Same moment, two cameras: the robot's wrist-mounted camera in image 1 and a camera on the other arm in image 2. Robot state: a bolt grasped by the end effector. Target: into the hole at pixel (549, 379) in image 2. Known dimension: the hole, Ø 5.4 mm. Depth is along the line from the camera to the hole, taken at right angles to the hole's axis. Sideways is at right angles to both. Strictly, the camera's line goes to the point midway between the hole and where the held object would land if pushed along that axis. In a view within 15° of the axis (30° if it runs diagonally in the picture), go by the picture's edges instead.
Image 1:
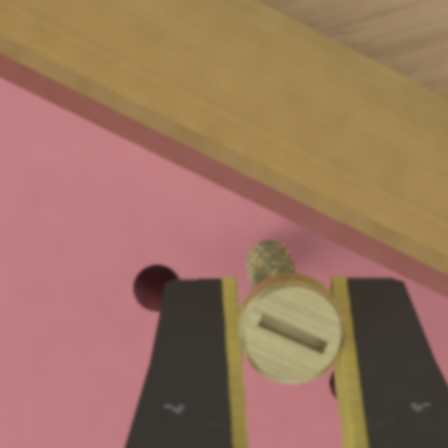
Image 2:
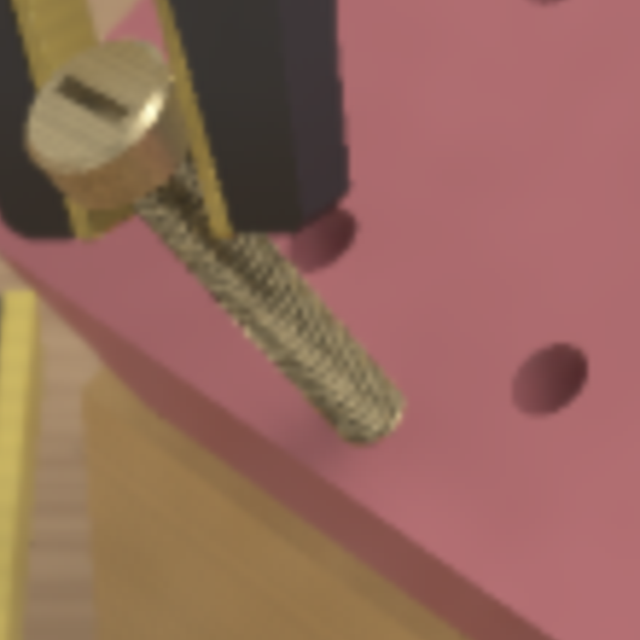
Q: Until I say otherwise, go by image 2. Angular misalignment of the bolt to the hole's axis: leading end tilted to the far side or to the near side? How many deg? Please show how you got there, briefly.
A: Leading end at (372, 416)
30 mm back along its center line: (127, 140)
If it were straight, that would be at (123, 136)
The difference has a component of 5.1 px to the near side
At about 10.7 px/mm, that's 5.1 / 10.7 = 0.5 mm
Its back end leans asin(0.5 / 30) = 1° that way, so its leading end points to the far side
Final answer: 1° to the far side
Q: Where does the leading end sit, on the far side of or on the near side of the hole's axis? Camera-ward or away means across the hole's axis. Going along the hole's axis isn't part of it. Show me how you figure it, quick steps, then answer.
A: Image 2: leading end at (372, 416), hole at (549, 379)
Image 1: leading end at (268, 260), hole at (157, 288)
Let g be the gap along the axis, d the offset away from image 2's camera, and s the offset to the right in image 2
s ≈ -10.0 mm
In image 2 it looks 5.3 mm out along the axis: 0.7 g + 0.71 d + 0.02 s = 5.3
In image 1 it looks 12.3 mm across the axis (right is positive): 0.76 d - 0.66 s = 12.3
Solving: g = 0.3 mm, d = 7.5 mm
Final answer: Far side
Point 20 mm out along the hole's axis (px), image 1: (159, 332)
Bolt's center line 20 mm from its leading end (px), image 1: (281, 300)
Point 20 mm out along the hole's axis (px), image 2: (397, 192)
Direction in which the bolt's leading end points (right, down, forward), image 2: [0.46, 0.52, 0.72]
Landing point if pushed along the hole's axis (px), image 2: (373, 417)
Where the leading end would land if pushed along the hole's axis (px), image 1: (268, 260)
